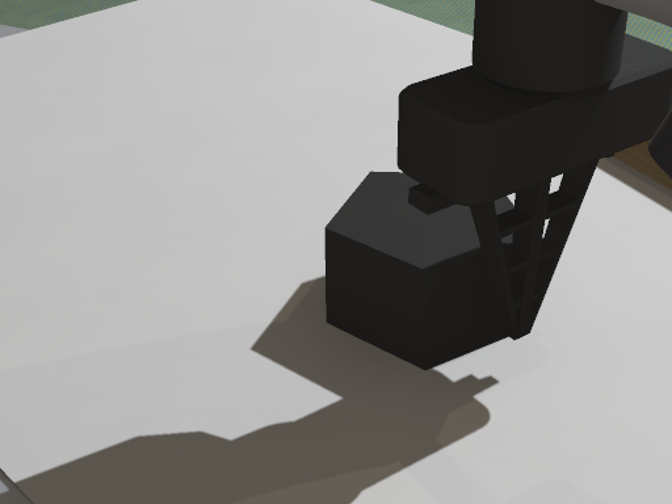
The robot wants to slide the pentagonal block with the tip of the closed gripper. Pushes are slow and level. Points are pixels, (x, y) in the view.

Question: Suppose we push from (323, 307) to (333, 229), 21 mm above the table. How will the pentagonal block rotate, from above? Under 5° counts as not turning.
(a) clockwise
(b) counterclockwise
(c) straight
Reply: a
